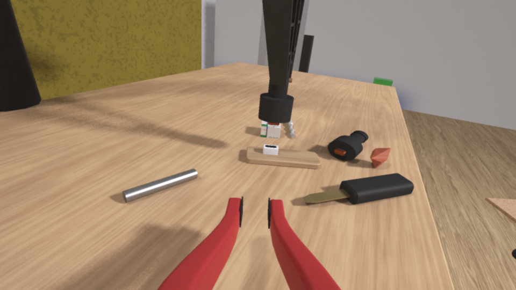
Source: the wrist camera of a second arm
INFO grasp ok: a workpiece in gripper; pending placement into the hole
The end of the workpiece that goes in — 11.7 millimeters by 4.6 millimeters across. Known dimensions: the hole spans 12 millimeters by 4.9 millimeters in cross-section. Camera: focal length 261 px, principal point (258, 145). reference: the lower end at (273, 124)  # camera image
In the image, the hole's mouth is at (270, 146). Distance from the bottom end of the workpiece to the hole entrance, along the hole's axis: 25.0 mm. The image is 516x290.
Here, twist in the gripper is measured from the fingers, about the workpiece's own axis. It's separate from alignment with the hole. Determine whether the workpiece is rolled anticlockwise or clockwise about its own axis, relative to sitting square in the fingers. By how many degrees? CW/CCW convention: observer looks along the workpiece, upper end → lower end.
Can't tell exactly from this view: probably between 2° clockwise and 38° anticlockwise. I'd look again from closer, or from another side.
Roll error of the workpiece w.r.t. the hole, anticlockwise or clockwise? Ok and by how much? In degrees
Can't tell exactly from this view: probably between 36° clockwise and 5° anticlockwise. A closer look or another angle would help.
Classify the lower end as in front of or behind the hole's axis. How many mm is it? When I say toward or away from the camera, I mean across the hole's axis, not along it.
Unclear from this view: somewhere between 9 mm in front and 2 mm behind. I'd look again from closer, or from another side.
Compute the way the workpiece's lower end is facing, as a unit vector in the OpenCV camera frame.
[-0.09, 0.87, 0.49]
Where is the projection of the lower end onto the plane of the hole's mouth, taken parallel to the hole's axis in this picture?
(270, 146)
